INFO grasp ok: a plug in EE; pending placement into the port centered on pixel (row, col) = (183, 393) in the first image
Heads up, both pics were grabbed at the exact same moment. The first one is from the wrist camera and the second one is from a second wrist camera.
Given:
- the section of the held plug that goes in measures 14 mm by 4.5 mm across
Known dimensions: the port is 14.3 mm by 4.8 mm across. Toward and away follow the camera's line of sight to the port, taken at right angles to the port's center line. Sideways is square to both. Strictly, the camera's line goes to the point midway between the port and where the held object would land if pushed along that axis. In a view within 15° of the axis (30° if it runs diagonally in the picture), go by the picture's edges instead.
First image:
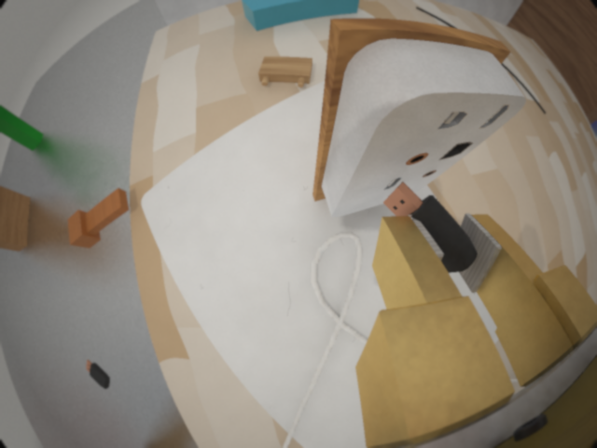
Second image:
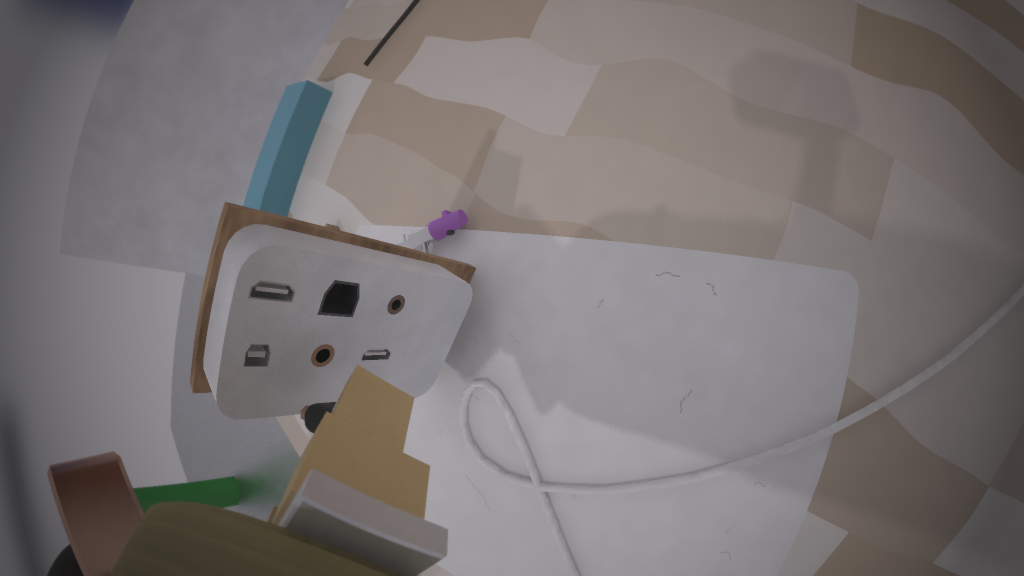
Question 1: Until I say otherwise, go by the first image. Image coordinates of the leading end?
[393, 191]

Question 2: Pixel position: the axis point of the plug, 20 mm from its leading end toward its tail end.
[434, 234]

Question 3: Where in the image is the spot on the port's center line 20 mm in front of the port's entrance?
[408, 223]

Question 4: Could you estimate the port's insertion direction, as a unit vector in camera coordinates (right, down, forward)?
[-0.28, -0.94, 0.19]

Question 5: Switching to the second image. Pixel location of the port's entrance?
[376, 354]

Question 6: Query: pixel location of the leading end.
[317, 410]

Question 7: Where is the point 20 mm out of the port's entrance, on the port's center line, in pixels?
[406, 383]

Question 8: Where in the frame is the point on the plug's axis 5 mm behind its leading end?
[324, 413]

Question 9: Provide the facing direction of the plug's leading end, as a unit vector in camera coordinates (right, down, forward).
[-0.84, 0.02, 0.54]

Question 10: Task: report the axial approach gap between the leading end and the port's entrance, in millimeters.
10.0 mm

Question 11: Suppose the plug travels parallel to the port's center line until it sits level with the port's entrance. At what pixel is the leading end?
[304, 393]

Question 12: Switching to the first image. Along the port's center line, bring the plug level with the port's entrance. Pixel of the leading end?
[382, 164]

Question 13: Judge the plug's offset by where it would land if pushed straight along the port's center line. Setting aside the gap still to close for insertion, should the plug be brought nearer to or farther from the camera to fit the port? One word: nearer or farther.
farther

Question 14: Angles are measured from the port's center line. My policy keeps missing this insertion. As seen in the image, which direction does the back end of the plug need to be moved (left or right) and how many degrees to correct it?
Left, 24.5 degrees
